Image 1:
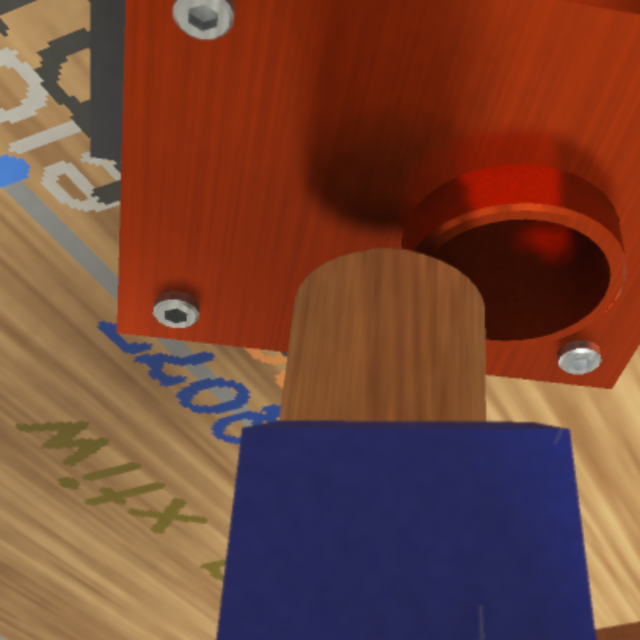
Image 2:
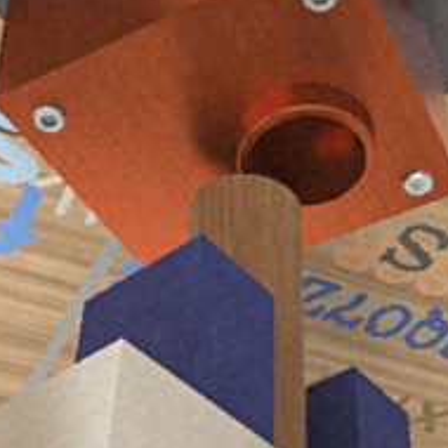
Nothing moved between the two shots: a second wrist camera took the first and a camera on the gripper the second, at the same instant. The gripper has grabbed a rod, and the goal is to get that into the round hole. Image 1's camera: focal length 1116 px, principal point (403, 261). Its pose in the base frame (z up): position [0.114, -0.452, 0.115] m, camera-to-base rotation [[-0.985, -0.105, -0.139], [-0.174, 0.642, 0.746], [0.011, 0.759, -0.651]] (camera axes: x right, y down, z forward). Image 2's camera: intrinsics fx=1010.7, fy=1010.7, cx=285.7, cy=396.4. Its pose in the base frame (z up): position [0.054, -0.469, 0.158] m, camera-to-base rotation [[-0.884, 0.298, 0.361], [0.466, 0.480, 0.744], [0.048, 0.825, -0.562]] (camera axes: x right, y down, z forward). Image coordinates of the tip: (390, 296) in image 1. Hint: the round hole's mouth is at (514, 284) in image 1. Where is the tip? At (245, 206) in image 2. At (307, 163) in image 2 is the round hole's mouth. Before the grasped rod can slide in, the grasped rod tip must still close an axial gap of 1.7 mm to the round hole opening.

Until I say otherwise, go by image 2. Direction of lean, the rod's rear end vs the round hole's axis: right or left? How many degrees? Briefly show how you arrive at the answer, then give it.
Tip at (245, 206)
10 mm back along its center line: (244, 261)
If it were straight, that would be at (247, 260)
The difference has a component of 3.4 px left
At about 7.43 px/mm, that's 3.4 / 7.43 = 0.5 mm
Its rear end leans asin(0.5 / 10) = 3° that way, so its tip points right
Answer: left, 3°

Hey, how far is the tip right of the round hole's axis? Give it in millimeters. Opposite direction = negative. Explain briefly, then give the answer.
Tip at (245, 206), round hole at (307, 163)
Gap along the axis ≈ 1.7 mm
Pushed straight in, it lands at (245, 198)
Its miss has a component of 64.1 px left
Scale that way ≈ 7.22 px/mm
Offset = 64.1 / 7.22 = 8.9 mm
Answer: -8.9

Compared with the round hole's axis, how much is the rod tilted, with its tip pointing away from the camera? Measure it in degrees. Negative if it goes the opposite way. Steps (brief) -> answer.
If it were straight, the rod would be seen about 45° from end-on
It's seen about 46° from end-on
Its rear end leans 46 - 45 = 1° away from the camera, so its tip points towards the camera
Answer: -1

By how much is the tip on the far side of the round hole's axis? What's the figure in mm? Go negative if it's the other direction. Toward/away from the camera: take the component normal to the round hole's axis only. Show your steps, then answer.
Image 2: tip at (245, 206), round hole at (307, 163)
Image 1: tip at (390, 296), round hole at (514, 284)
Let g be the gap along the axis, d the offset away from image 2's camera, and s the offset to the right in image 2
s ≈ -8.9 mm
In image 2 it looks 5.1 mm out along the axis: 0.68 g + 0.73 d + 0.03 s = 5.1
In image 1 it looks -10.5 mm across the axis (right is positive): -0.69 d + 0.72 s = -10.5
Solving: g = 1.5 mm, d = 5.9 mm
Answer: 5.9
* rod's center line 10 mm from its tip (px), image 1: (384, 395)
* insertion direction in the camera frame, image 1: [-0.01, -0.76, 0.65]
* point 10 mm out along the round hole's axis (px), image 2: (311, 216)
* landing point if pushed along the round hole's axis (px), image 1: (390, 281)
